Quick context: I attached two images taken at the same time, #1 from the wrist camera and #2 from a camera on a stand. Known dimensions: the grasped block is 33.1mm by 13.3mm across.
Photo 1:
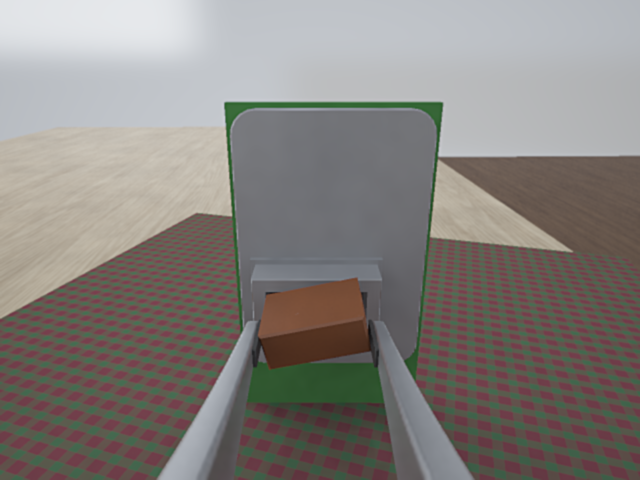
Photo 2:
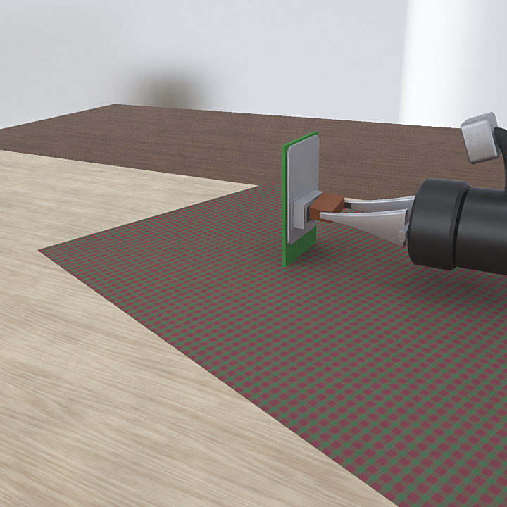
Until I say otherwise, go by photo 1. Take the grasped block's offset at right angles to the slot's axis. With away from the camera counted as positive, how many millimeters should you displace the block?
5.7 mm

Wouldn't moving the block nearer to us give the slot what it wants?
No

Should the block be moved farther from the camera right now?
Yes

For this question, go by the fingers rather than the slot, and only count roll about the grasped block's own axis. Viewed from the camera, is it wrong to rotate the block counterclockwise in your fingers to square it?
Yes

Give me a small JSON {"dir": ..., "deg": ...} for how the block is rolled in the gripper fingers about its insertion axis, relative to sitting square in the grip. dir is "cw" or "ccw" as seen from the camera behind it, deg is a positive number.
{"dir": "ccw", "deg": 13}

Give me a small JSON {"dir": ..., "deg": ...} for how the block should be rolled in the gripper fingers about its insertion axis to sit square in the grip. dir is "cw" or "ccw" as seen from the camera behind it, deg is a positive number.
{"dir": "cw", "deg": 13}

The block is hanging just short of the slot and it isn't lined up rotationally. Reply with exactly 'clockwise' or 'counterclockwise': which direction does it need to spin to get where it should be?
clockwise

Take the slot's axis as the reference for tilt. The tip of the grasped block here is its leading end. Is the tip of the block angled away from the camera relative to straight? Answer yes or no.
no

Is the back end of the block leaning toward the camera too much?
No
